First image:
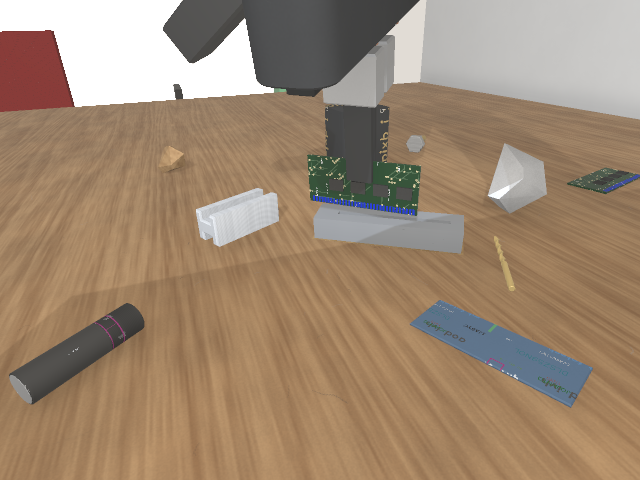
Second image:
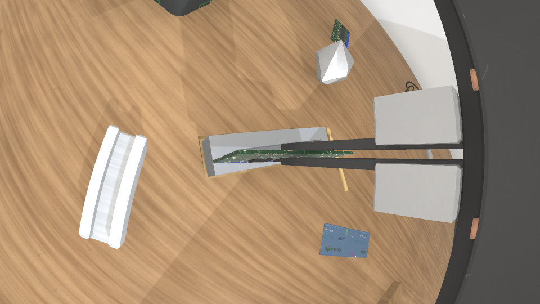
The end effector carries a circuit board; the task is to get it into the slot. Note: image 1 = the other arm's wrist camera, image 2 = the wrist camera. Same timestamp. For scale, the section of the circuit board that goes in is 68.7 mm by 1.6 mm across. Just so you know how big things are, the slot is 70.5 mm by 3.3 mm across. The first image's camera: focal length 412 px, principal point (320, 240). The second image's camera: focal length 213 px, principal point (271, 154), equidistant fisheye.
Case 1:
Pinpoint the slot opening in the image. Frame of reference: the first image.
(392, 217)

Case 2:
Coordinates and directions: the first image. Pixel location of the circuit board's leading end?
(361, 207)

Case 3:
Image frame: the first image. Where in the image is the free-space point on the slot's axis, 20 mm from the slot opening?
(393, 188)

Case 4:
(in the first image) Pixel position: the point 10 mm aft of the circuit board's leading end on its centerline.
(361, 192)

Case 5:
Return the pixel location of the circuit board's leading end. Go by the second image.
(272, 160)

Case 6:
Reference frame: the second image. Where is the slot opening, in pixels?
(285, 146)

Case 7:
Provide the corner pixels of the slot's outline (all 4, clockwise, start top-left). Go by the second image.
(235, 149), (321, 139), (322, 143), (236, 155)

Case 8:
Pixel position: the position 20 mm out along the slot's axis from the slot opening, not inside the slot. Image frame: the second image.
(305, 140)

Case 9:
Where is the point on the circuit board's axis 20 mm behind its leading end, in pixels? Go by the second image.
(294, 155)

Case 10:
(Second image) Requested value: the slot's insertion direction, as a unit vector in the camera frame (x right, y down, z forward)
[-0.54, 0.15, 0.83]

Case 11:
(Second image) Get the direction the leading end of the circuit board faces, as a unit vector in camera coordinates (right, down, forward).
[-0.54, 0.15, 0.83]

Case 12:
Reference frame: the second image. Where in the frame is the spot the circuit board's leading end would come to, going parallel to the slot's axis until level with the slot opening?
(263, 162)

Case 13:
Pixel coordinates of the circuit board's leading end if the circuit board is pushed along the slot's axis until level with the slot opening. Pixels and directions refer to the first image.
(361, 220)

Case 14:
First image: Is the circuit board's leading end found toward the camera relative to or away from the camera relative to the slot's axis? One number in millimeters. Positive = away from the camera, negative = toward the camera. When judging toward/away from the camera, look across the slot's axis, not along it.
-5.1

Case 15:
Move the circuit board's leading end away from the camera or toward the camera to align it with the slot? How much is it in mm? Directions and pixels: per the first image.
5.1 mm away

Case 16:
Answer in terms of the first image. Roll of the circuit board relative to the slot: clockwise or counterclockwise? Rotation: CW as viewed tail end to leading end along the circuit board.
Clockwise

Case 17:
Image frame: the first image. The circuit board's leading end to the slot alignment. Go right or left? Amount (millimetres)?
19.6 mm right

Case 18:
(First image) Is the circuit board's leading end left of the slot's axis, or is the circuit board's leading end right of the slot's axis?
Left

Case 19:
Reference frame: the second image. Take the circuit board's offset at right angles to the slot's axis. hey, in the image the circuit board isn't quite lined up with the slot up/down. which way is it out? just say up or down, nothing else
down
